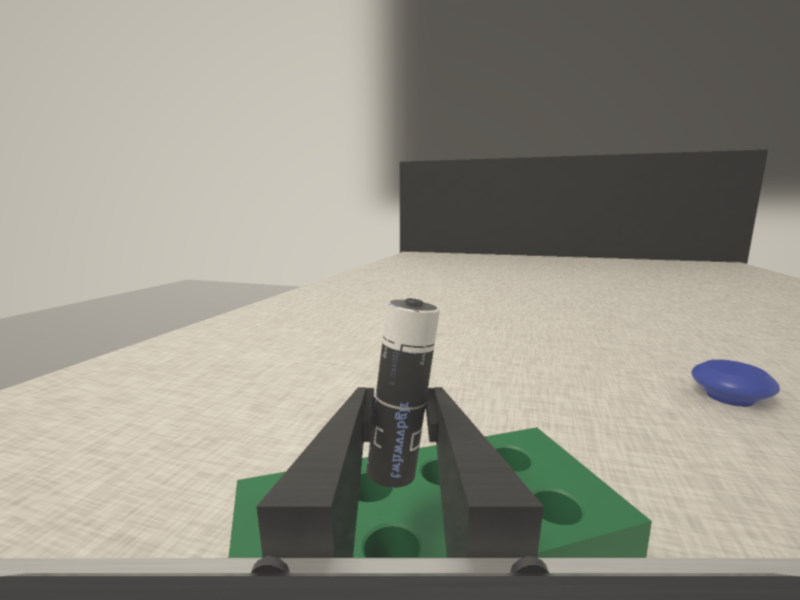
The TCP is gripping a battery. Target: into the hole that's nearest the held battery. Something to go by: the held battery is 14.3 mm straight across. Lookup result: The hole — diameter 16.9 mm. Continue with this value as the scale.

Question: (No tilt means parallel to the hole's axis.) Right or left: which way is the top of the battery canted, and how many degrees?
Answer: Right, 7 degrees
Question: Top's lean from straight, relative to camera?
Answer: 2° away from the camera.
